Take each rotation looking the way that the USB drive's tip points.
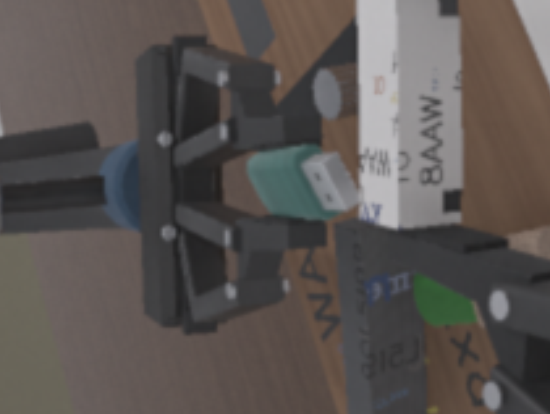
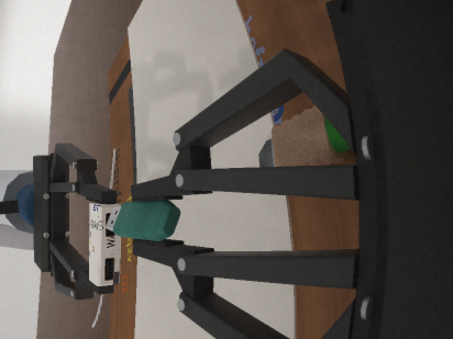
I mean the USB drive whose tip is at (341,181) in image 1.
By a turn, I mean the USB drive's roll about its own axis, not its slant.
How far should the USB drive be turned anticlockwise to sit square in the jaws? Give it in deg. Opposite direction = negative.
27
